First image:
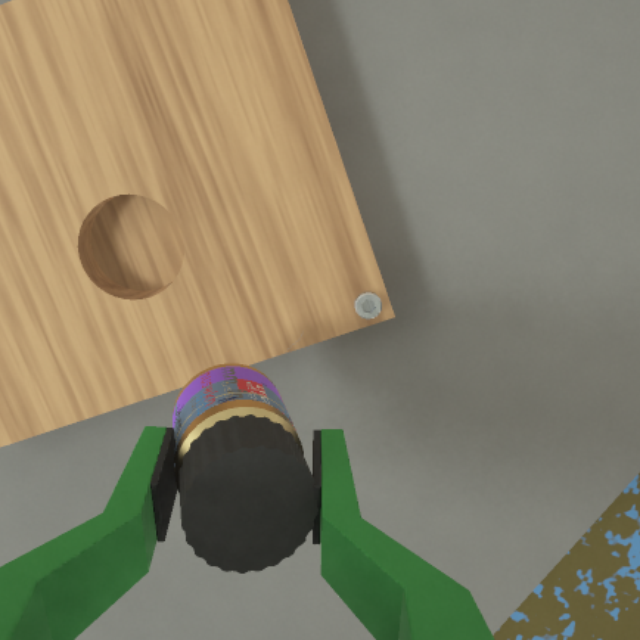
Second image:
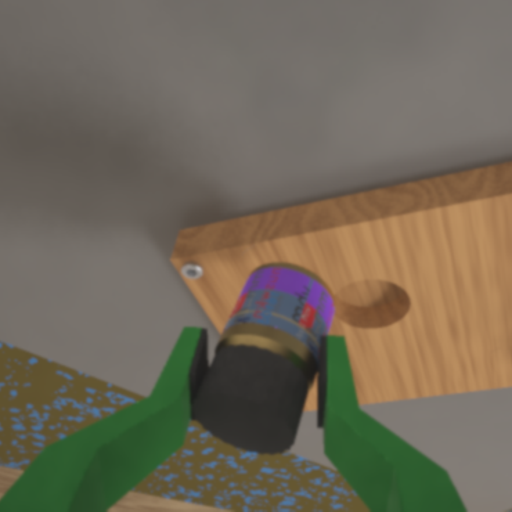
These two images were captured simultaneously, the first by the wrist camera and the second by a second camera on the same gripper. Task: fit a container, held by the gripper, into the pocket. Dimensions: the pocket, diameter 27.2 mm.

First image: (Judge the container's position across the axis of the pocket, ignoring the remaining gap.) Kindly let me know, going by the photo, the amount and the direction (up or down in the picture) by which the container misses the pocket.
Down, 33.6 mm
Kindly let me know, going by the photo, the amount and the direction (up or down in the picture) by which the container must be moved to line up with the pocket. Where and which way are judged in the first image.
Up, 33.6 mm
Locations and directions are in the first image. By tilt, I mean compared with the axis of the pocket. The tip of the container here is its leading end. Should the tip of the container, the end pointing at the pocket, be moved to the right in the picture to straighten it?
Yes
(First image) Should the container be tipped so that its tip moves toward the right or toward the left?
Its tip should move toward the right.
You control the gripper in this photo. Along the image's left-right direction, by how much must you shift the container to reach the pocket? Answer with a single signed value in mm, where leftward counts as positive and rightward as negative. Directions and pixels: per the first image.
+26.8 mm
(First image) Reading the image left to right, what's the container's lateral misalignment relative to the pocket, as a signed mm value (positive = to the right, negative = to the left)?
+26.8 mm
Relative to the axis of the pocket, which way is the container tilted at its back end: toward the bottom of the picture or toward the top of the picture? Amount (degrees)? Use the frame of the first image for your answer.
down, 0.7°
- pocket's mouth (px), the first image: [130, 247]
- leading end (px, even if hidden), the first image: [227, 411]
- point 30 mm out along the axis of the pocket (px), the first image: [90, 273]
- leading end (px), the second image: [292, 289]
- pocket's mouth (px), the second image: [370, 305]
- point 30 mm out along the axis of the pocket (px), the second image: [377, 386]
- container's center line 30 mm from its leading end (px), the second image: [255, 389]
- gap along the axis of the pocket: 22.4 mm
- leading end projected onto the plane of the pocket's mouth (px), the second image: [296, 231]
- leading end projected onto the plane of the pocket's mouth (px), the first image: [238, 375]
